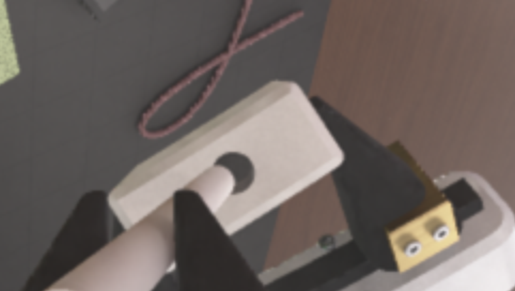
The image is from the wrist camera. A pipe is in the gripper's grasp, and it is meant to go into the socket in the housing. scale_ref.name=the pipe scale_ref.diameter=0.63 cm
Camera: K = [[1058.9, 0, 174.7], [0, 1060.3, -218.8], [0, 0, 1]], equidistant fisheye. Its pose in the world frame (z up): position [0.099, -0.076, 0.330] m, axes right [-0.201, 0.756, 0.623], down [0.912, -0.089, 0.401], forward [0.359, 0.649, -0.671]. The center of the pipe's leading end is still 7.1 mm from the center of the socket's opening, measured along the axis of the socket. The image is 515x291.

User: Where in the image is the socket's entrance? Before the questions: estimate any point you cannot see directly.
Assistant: (233, 173)
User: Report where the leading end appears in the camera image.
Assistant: (216, 182)
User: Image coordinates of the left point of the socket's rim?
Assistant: (211, 173)
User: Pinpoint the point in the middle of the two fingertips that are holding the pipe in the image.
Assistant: (140, 202)
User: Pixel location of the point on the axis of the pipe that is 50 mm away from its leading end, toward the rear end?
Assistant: (181, 217)
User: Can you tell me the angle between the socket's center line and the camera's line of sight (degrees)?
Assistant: 5°
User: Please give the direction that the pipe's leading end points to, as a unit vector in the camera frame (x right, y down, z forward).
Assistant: [0.13, 0.28, 0.95]
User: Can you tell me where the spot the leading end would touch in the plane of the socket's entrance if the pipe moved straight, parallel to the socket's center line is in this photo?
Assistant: (216, 178)
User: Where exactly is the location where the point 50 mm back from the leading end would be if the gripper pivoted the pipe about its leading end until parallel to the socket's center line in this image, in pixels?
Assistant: (213, 218)
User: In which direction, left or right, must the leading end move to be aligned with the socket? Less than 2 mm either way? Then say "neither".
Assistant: right
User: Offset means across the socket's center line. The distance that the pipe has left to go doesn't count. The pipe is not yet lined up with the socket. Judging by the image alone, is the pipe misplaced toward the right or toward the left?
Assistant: Toward the left
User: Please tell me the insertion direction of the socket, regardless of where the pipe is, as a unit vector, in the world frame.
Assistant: [0.58, 0.63, -0.51]
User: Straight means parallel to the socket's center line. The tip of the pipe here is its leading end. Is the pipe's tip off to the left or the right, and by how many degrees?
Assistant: The right, 5°
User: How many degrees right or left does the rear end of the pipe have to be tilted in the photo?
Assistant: 5° right.
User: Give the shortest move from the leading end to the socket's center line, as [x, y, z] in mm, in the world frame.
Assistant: [-1.6, 2.5, 1.4]
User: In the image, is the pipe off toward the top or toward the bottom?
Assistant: Bottom
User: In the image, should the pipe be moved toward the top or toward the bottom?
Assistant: Top
